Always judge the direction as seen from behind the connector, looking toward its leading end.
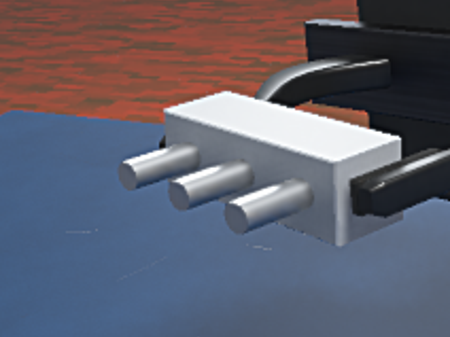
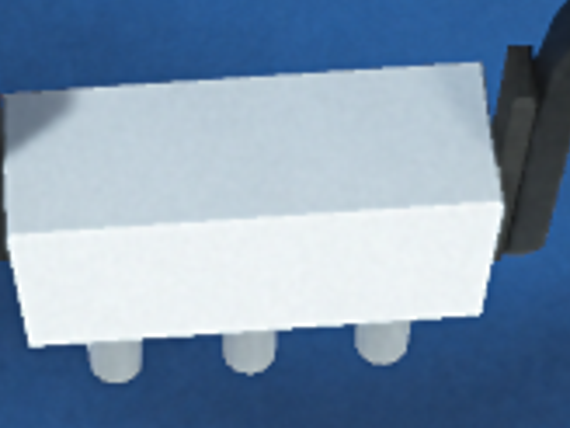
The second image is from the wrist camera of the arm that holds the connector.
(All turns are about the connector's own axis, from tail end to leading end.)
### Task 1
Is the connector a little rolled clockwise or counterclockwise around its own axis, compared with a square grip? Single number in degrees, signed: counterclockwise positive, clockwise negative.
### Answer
5
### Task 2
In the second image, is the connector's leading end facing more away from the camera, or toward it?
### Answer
away
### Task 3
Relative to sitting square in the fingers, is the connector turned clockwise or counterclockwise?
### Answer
counterclockwise
